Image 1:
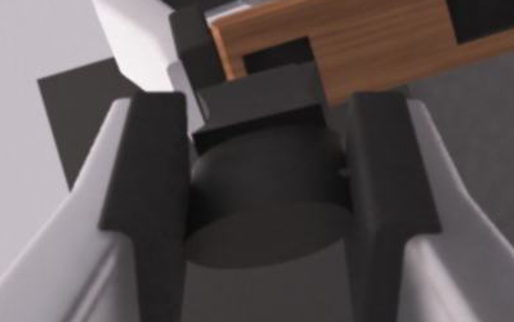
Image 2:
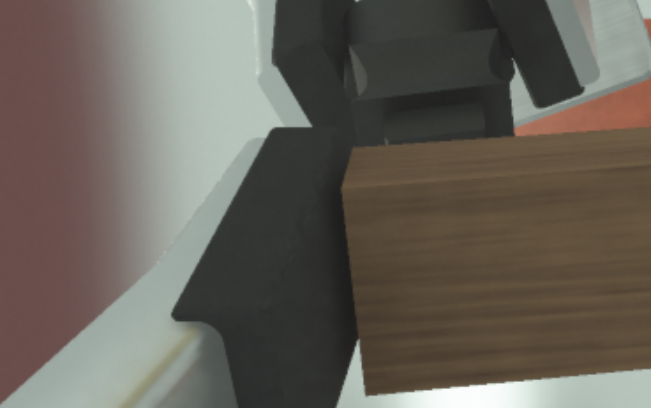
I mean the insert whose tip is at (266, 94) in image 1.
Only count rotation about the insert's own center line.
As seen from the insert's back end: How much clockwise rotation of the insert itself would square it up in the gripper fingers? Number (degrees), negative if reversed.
16
